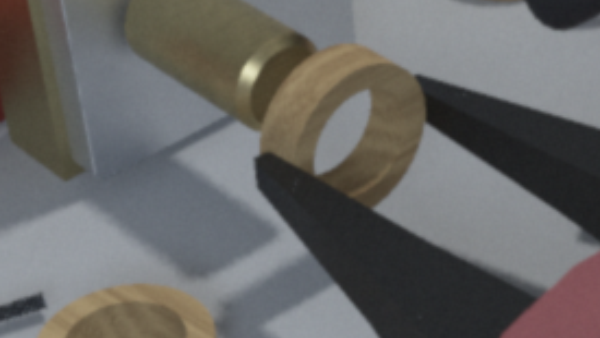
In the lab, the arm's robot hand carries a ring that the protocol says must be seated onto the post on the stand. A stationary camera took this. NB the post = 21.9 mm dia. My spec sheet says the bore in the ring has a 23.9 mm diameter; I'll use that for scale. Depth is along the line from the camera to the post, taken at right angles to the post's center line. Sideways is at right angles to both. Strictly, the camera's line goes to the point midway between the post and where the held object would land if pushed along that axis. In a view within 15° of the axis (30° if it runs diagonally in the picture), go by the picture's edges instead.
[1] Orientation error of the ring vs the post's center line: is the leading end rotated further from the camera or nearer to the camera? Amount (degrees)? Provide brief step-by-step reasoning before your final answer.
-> If it were straight, the ring would be seen about 49° from end-on
It's seen about 49° from end-on
Its back end leans 49 - 49 = 0°
Answer: 0 deg

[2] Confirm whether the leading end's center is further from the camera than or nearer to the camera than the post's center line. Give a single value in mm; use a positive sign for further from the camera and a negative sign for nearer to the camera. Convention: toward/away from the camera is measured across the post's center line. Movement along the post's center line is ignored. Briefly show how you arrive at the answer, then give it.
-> Leading end at (326, 121), post at (285, 87)
Gap along the axis ≈ 8.5 mm
Pushed straight on, it lands at (299, 105)
Its miss has a component of 21.6 px further from the camera
Scale that way ≈ 3.34 px/mm
Offset = 21.6 / 3.34 = 6.5 mm
Answer: 6.5
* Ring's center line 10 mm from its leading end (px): (358, 141)
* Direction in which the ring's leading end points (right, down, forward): [-0.69, -0.41, 0.60]
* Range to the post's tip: 38.8 cm
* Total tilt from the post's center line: 0 deg
